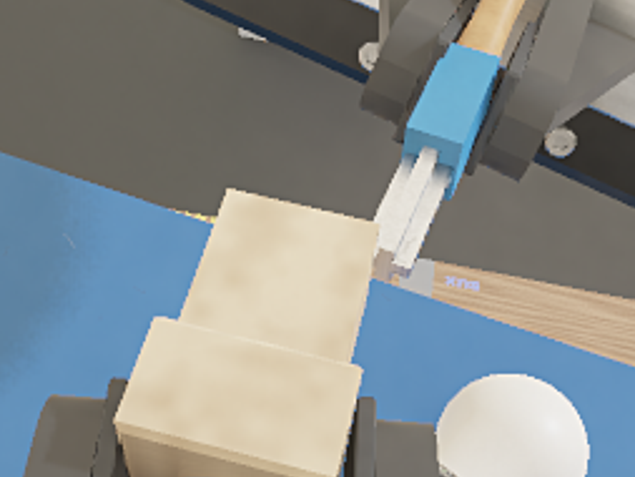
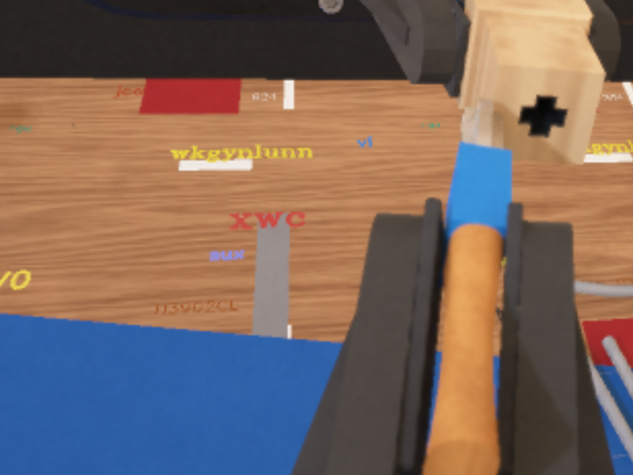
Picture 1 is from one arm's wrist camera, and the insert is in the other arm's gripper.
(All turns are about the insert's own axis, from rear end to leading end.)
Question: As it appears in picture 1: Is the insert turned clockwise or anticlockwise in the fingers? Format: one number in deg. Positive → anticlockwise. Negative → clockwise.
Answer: 9
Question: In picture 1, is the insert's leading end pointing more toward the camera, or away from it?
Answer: Toward
